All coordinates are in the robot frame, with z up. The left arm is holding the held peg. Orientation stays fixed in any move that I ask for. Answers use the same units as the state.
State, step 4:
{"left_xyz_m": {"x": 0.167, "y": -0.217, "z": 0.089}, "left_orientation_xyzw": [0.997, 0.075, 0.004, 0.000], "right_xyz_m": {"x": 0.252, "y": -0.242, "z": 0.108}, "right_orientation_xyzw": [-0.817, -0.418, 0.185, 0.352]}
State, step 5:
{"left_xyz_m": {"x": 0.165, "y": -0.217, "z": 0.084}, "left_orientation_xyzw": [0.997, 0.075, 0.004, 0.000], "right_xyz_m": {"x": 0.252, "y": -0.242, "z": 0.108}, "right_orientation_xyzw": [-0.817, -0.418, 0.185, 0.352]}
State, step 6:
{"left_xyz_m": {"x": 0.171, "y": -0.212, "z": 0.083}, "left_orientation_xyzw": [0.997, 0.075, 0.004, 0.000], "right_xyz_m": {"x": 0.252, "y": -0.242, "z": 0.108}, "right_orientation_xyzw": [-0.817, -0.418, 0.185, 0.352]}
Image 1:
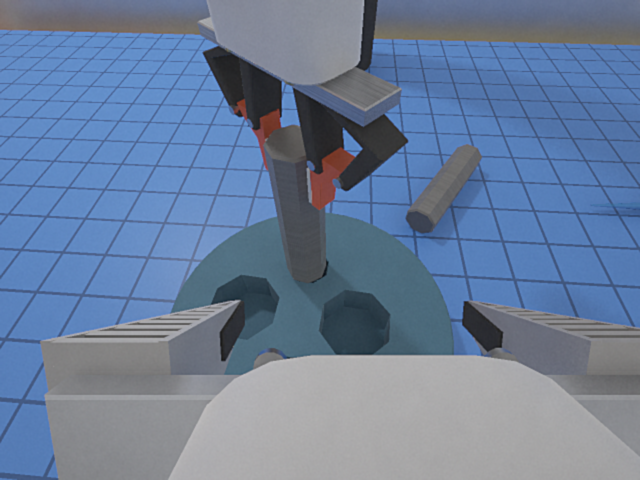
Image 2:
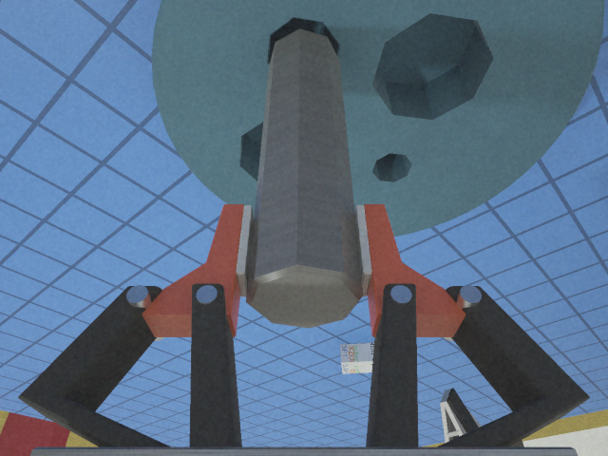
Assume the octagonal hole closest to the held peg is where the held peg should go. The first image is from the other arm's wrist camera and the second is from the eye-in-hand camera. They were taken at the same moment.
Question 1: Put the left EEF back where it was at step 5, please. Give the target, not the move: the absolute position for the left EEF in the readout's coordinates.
{"x": 0.165, "y": -0.217, "z": 0.084}
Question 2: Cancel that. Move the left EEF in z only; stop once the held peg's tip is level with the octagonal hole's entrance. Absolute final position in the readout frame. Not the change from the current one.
{"x": 0.171, "y": -0.212, "z": 0.082}
